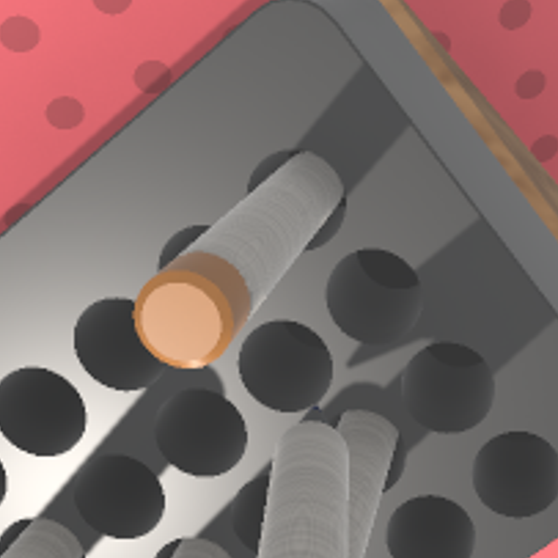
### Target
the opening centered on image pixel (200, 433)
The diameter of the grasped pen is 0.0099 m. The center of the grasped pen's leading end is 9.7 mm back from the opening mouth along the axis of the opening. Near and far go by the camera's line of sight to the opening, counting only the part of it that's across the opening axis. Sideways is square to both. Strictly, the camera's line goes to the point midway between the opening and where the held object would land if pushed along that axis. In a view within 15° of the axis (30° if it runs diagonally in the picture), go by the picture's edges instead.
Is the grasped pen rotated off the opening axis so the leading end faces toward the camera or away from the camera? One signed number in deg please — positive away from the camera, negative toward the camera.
4
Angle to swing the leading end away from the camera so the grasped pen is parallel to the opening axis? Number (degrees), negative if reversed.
-4
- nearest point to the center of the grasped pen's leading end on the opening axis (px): (186, 453)
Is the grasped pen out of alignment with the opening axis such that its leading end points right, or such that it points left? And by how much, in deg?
left, 6°
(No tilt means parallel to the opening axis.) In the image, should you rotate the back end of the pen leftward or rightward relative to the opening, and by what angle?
Leftward, 6°
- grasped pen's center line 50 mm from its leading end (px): (305, 533)
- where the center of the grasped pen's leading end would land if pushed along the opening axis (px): (324, 389)
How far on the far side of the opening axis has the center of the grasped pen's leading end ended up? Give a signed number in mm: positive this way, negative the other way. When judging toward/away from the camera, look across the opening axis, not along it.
-17.0
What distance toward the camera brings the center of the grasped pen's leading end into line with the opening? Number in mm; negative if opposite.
-17.0
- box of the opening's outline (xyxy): [154, 388, 247, 477]
